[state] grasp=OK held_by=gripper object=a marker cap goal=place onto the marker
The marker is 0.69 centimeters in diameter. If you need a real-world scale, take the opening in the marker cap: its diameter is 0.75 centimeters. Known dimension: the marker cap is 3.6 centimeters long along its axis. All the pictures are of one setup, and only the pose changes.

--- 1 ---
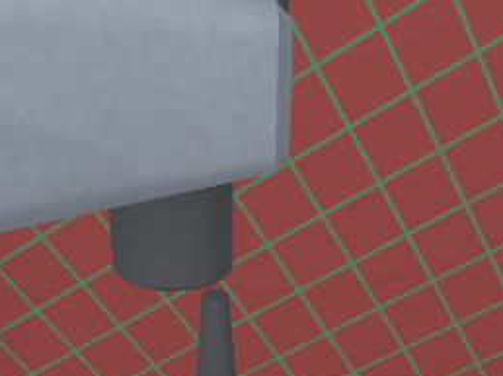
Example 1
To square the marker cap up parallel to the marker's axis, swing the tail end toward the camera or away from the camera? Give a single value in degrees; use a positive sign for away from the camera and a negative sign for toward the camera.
-1.6
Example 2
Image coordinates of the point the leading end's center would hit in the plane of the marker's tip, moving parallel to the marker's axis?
(173, 271)

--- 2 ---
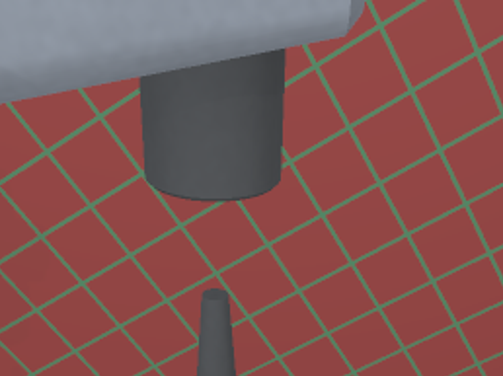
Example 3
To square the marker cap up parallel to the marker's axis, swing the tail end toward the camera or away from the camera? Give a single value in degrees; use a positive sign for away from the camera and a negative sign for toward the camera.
-0.3
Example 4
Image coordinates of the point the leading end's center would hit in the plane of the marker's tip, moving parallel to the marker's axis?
(215, 295)

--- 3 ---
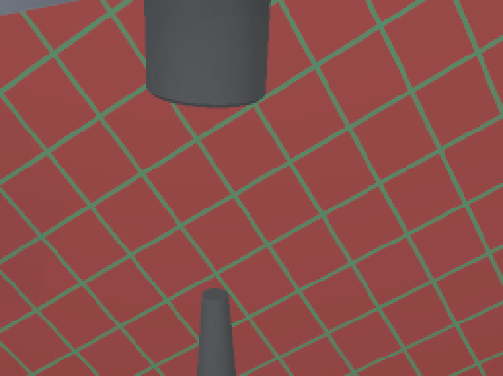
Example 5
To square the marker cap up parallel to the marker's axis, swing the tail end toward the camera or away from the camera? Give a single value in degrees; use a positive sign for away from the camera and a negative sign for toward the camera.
-0.7
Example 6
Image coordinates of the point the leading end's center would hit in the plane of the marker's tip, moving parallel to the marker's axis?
(209, 231)

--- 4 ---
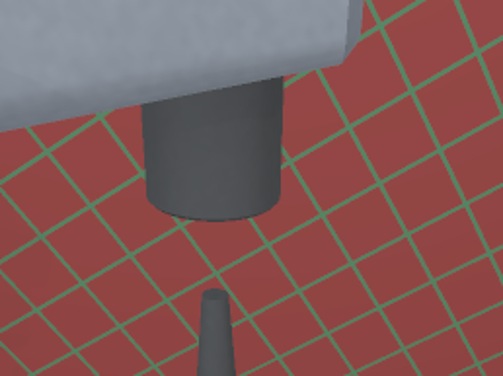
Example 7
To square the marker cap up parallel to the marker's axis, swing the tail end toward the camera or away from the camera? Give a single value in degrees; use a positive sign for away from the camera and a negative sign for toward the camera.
0.0
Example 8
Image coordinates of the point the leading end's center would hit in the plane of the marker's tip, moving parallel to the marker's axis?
(215, 294)

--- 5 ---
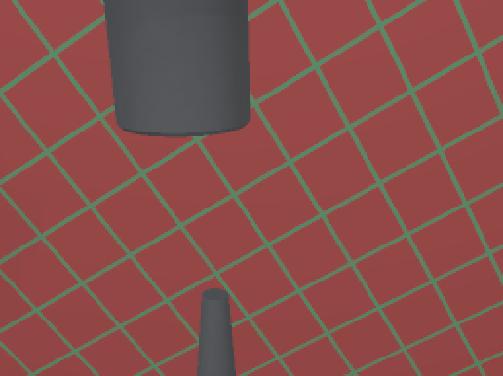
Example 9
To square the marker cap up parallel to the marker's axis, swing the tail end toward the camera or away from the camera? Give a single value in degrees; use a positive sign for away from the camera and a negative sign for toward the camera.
-5.5
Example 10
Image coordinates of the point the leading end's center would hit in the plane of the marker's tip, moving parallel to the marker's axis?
(189, 275)

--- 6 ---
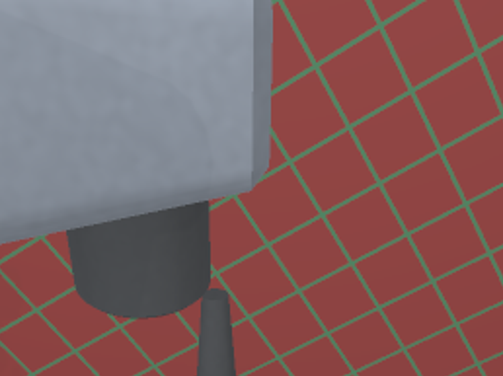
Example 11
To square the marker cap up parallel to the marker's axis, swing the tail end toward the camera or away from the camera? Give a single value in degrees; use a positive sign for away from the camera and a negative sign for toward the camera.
8.0
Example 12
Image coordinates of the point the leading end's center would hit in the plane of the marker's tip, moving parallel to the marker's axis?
(146, 318)

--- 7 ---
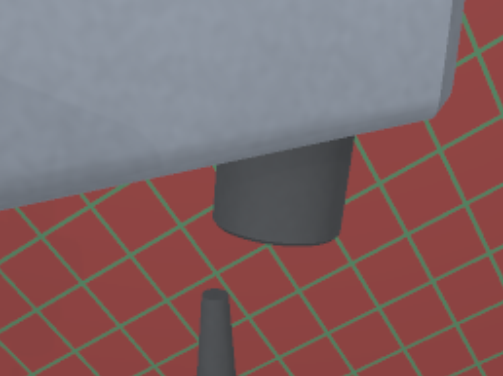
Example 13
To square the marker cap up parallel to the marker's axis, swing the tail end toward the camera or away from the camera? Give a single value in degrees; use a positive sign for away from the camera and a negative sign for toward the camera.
-5.7
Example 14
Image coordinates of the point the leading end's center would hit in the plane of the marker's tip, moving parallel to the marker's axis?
(274, 289)

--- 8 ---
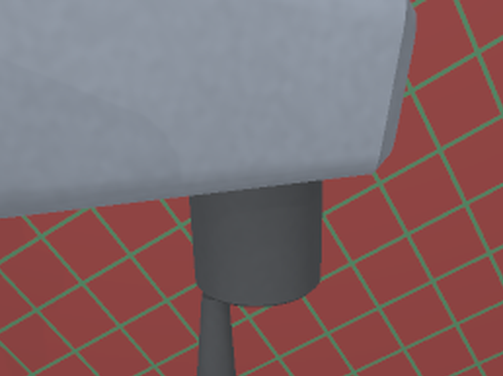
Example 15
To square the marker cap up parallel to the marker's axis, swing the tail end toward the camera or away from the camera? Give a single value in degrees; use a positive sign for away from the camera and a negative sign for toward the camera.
1.0
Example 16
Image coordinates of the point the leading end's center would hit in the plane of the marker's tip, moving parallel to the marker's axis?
(257, 295)
